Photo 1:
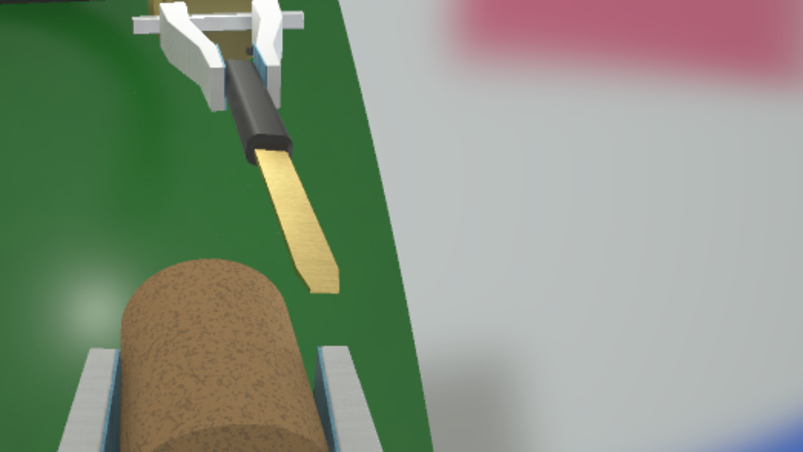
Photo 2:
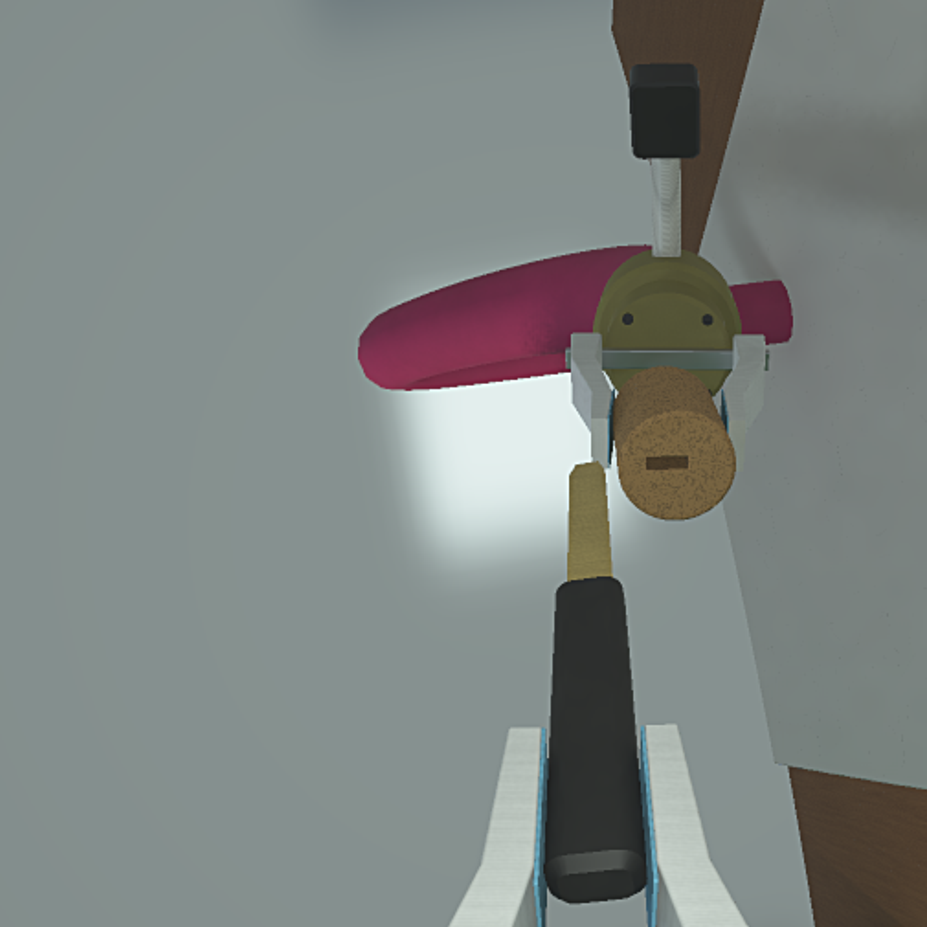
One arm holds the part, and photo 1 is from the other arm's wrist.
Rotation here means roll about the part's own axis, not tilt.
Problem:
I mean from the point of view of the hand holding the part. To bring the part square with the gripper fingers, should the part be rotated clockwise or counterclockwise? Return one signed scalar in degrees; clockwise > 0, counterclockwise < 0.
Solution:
7.8
